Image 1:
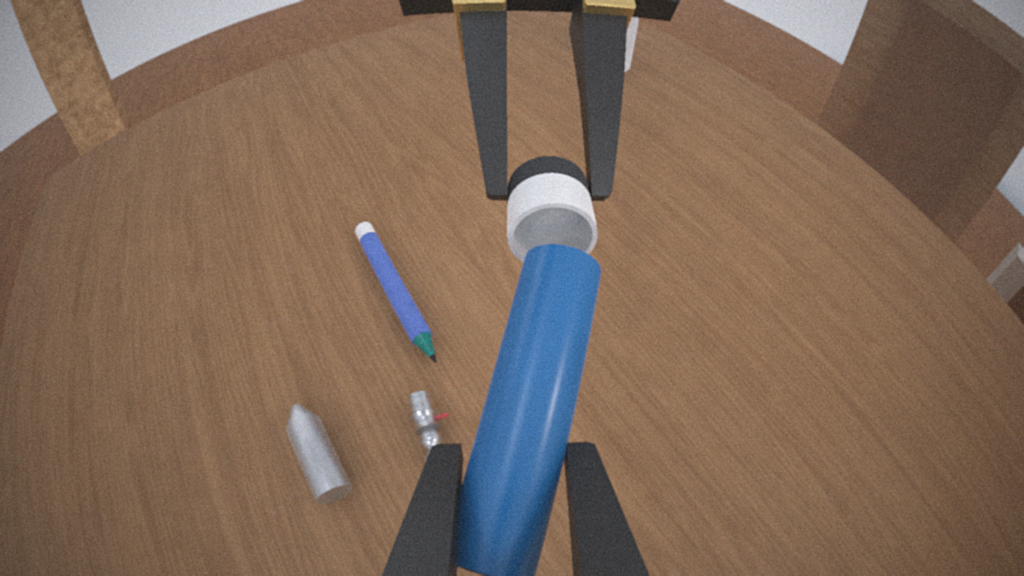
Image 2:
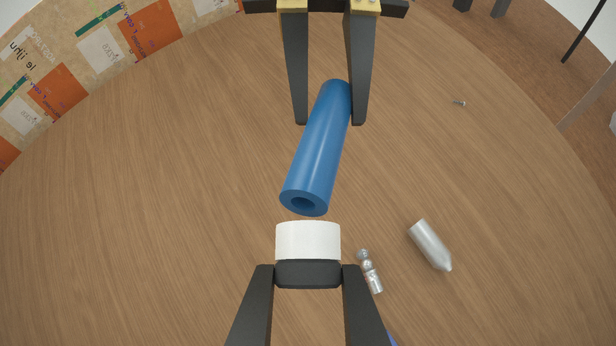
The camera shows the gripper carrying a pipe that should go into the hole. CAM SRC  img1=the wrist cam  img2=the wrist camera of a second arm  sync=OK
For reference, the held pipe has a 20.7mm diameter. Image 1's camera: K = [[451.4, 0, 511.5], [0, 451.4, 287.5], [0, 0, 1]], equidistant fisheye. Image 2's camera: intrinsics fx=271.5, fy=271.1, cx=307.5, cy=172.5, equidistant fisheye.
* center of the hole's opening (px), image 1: (552, 238)
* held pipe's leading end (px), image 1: (562, 266)
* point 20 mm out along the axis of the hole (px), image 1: (558, 294)
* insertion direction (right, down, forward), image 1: [-0.01, -0.76, 0.65]
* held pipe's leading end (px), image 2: (303, 204)
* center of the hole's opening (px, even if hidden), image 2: (308, 227)
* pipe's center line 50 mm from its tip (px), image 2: (328, 122)
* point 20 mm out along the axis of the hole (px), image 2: (308, 179)
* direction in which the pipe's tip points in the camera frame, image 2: [-0.25, 0.78, -0.58]
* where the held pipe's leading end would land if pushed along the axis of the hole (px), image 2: (303, 227)
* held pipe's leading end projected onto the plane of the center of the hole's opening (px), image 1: (559, 241)
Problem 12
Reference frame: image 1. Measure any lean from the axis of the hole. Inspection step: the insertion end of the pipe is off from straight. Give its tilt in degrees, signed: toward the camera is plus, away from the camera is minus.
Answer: 11°
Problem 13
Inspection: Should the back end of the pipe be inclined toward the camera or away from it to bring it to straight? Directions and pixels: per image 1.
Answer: The back end should be inclined 11° toward the camera.
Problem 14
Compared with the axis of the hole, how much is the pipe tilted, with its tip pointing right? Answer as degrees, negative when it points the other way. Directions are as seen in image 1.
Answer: 16
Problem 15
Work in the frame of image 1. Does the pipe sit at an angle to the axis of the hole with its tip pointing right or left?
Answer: right
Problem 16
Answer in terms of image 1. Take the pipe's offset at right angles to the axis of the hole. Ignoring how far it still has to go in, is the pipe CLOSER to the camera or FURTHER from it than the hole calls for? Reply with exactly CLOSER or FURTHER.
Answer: FURTHER
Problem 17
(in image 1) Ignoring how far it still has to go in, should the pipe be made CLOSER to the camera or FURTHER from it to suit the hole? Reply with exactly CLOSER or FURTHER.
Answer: CLOSER
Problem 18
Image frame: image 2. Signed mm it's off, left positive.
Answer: 2.0 mm
